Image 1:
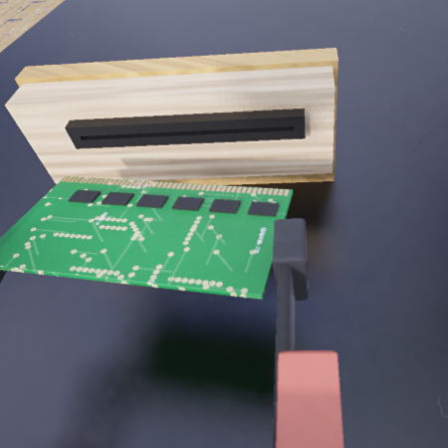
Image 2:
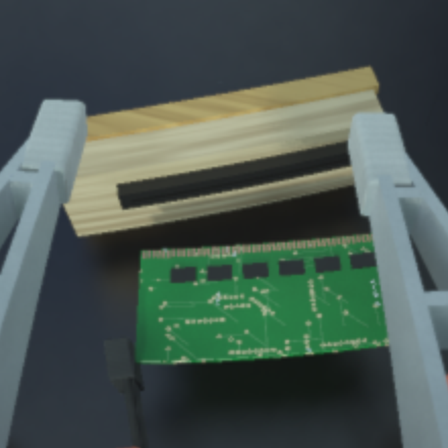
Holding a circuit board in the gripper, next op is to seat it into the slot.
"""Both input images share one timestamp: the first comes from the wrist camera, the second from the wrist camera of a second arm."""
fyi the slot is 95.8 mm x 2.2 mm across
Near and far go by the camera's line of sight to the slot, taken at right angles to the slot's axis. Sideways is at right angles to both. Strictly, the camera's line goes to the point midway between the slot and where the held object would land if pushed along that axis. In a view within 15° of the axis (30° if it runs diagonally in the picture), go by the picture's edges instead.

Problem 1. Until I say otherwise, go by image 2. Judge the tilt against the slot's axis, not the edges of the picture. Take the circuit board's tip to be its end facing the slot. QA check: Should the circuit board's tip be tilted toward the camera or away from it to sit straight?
The tip should be tilted 10° toward the camera.
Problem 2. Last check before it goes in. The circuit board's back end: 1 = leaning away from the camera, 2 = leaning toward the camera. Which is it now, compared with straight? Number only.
2
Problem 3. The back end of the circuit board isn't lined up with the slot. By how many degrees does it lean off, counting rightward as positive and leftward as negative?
-8°
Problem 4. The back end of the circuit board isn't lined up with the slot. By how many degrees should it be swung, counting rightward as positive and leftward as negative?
+8°
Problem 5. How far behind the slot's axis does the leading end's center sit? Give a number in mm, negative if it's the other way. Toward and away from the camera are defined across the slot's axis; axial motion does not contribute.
1.6
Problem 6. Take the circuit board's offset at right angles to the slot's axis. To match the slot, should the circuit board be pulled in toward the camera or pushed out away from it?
Pulled in
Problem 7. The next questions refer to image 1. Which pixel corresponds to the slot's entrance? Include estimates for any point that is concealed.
(185, 133)
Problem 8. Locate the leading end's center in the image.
(173, 183)
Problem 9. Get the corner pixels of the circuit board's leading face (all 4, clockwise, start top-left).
(70, 176), (286, 189), (286, 192), (72, 179)
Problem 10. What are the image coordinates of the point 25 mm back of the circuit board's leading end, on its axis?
(145, 224)
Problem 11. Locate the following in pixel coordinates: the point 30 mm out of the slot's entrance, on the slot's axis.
(171, 179)
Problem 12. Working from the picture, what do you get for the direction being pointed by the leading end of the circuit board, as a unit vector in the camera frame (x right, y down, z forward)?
[0.19, -0.63, 0.75]
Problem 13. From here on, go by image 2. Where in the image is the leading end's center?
(259, 244)
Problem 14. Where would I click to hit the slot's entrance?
(242, 181)
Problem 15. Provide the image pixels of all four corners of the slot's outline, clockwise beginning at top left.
(135, 199), (345, 158), (345, 161), (135, 202)
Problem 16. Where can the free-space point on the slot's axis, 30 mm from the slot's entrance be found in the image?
(258, 241)
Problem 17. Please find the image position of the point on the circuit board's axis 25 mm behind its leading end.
(263, 296)
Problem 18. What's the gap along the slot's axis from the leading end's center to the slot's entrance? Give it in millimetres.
30.8 mm
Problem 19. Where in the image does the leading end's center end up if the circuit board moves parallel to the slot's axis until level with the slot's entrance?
(243, 183)
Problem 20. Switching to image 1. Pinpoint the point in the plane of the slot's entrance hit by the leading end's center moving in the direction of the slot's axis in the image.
(187, 136)
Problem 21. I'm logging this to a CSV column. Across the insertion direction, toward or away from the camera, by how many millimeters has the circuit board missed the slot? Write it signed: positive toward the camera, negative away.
-1.2
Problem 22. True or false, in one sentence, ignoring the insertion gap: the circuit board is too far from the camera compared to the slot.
True, it is too far from the camera.
